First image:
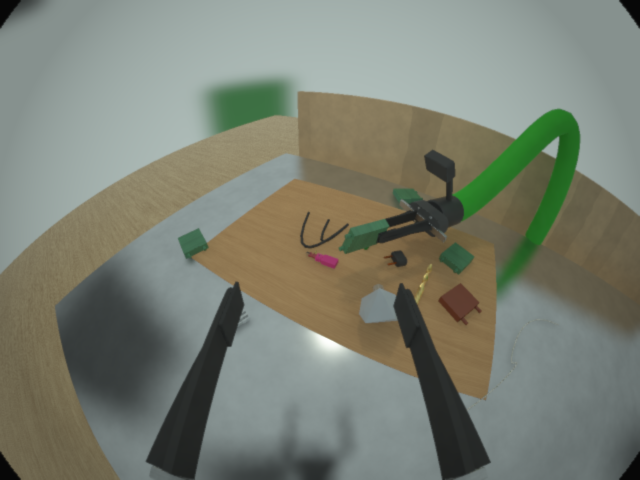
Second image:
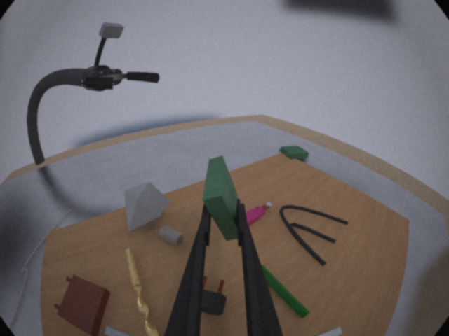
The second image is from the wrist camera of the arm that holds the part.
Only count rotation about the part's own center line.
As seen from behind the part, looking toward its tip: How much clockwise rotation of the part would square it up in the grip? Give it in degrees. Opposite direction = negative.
20
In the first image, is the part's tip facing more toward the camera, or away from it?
Toward
